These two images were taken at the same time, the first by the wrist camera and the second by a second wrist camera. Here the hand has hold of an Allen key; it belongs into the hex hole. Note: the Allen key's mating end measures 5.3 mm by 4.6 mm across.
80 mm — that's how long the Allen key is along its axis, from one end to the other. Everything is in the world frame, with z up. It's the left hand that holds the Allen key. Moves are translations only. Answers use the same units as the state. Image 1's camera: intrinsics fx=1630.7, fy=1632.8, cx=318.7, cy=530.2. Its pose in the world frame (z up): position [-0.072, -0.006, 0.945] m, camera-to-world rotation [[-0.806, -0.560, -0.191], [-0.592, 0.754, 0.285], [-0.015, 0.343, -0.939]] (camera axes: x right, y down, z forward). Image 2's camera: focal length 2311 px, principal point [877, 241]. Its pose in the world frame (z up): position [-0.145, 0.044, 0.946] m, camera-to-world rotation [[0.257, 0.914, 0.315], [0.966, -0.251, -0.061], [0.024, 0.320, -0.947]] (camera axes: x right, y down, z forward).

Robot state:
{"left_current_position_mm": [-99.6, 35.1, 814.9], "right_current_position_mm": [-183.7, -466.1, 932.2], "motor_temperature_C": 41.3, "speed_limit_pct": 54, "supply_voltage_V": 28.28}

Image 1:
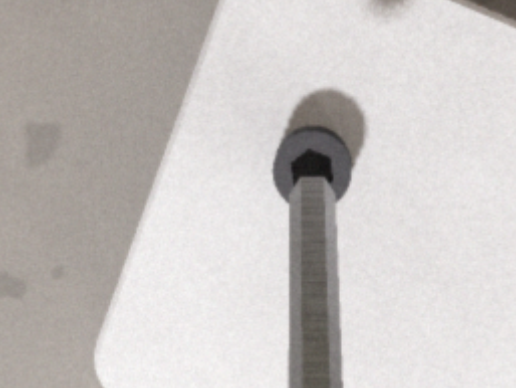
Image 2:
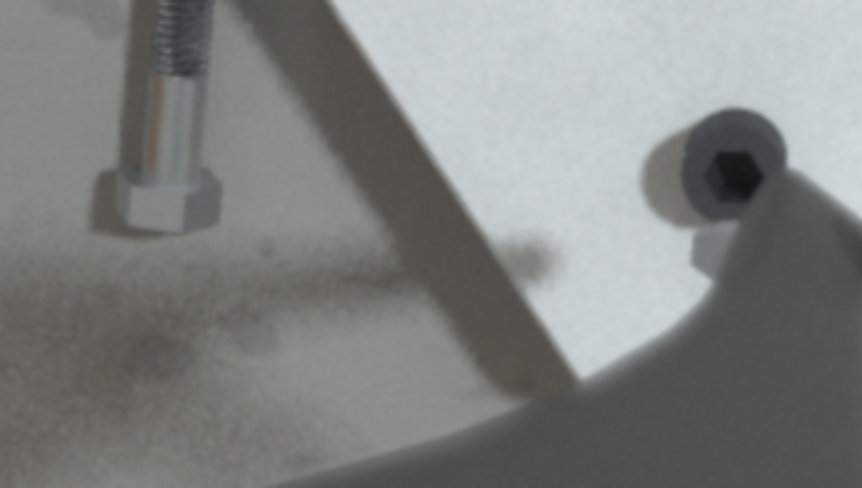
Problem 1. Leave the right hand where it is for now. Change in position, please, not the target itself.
[0.0, 0.0, 0.0]
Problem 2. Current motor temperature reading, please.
41.3 C
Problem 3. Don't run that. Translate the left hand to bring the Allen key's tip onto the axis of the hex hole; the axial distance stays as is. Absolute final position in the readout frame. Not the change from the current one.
[-99.5, 35.8, 814.9]
